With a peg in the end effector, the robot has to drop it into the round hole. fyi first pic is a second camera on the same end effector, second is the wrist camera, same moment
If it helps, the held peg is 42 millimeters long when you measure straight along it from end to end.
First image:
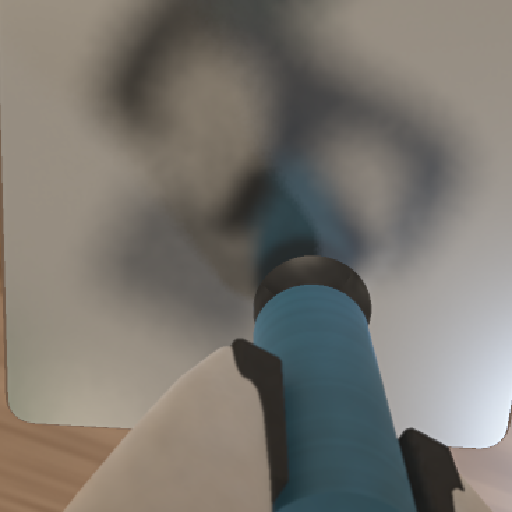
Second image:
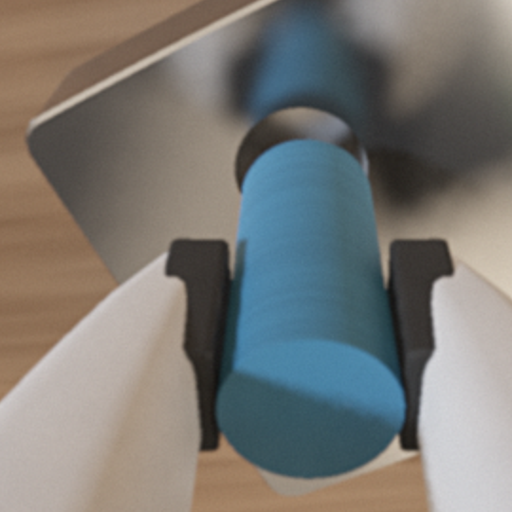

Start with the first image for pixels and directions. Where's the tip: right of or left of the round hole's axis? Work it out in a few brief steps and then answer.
Tip at (311, 337), round hole at (312, 310)
Gap along the axis ≈ 8.8 mm
Pushed straight in, it lands at (307, 308)
Its miss has a component of 4.6 px left
Scale that way ≈ 6.39 px/mm
Offset = 4.6 / 6.39 = 0.7 mm
Final answer: Left
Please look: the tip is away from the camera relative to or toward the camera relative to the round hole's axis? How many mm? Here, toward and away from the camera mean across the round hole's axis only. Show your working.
The first image: tip at (311, 337), round hole at (312, 310)
The second image: tip at (306, 198), round hole at (300, 170)
Let g be the gap along the axis, d the offset away from the first image's camera, and s the offset to the right in the first image
s ≈ -0.7 mm
In the first image it looks 3.8 mm out along the axis: 0.48 g + 0.88 d + 0.01 s = 3.8
In the second image it looks 3.7 mm out along the axis: 0.43 g - 0.69 d + 0.58 s = 3.7
Solving: g = 8.8 mm, d = -0.5 mm
Final answer: 0.5 mm toward
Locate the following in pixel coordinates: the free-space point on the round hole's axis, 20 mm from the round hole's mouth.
(322, 384)
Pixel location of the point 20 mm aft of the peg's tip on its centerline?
(320, 422)
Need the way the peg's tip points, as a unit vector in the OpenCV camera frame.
[0.02, -0.25, 0.97]
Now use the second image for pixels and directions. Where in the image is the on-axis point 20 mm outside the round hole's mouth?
(299, 242)
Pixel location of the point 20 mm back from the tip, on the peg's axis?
(308, 282)
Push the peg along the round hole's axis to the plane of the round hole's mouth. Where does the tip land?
(306, 169)
